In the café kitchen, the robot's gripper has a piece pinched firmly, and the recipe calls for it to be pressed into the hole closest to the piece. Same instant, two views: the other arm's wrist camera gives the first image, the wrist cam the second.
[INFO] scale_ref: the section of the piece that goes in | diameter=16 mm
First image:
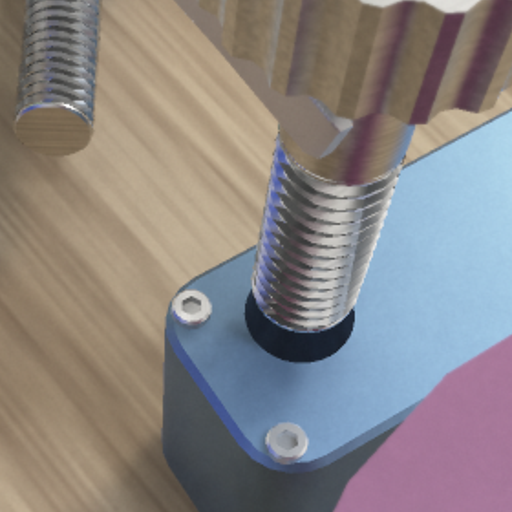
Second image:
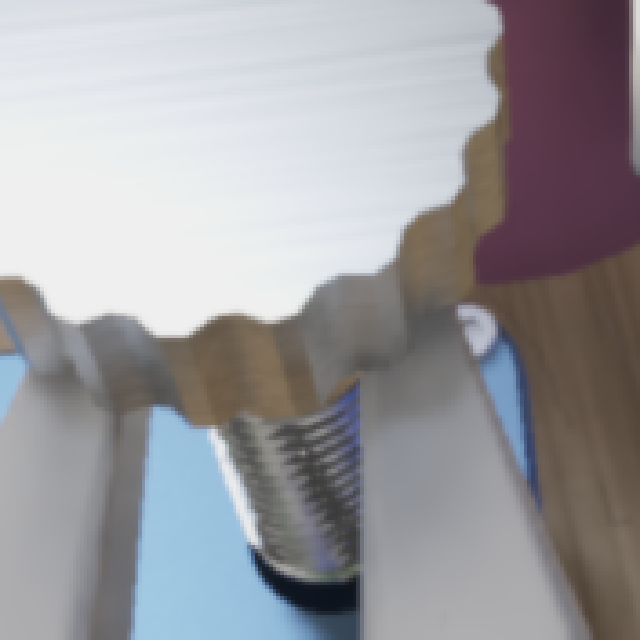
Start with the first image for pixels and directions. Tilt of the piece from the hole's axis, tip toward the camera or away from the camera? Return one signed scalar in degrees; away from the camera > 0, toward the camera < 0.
0
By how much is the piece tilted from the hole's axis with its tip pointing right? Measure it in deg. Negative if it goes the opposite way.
0
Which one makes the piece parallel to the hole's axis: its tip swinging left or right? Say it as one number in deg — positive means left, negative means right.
0
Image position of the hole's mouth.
(299, 313)
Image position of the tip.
(303, 288)
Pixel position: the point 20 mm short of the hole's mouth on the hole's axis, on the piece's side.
(318, 239)
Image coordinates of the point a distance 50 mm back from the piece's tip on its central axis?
(369, 34)
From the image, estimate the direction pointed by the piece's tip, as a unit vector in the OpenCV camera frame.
[-0.01, 0.35, 0.94]
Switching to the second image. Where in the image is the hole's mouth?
(336, 524)
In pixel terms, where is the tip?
(329, 499)
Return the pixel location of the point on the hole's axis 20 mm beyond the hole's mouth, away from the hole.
(314, 434)
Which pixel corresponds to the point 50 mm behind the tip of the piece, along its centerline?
(257, 232)
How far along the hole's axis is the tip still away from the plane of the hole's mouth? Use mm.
6.8 mm
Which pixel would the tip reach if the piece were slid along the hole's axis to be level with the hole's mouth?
(336, 528)
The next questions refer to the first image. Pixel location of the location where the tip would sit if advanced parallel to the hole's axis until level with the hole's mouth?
(298, 311)
